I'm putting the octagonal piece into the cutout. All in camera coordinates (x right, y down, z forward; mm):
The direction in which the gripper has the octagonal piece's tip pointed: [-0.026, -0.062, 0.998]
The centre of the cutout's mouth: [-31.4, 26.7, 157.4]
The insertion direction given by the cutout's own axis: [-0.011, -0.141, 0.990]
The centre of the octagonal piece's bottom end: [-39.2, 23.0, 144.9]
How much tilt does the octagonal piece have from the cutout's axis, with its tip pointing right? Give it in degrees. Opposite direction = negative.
-1
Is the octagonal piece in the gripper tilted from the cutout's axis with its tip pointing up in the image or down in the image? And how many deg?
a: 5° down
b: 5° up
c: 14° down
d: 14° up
a
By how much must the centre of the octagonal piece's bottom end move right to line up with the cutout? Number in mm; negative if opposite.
8
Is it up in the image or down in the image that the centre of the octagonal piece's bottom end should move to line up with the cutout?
Down
